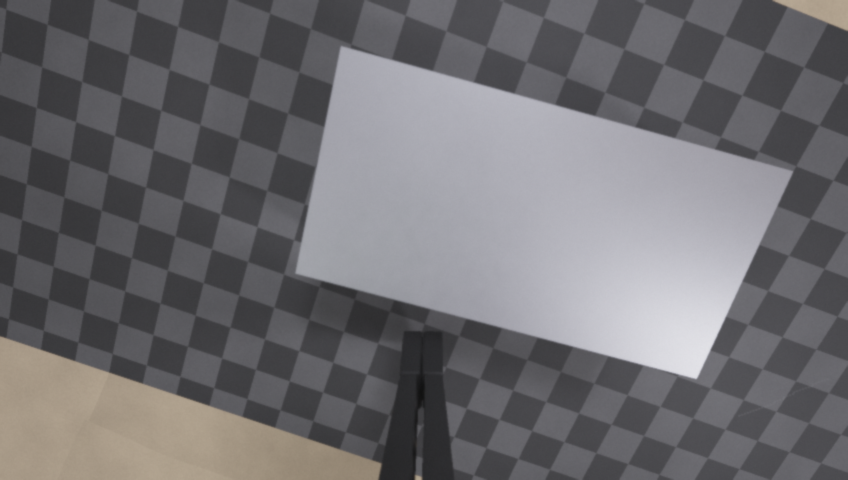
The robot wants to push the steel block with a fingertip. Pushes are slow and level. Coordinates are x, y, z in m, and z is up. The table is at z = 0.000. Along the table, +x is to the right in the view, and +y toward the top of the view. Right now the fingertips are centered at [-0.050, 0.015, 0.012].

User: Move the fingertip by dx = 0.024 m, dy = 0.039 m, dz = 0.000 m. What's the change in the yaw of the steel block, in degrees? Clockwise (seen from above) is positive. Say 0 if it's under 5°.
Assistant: 0
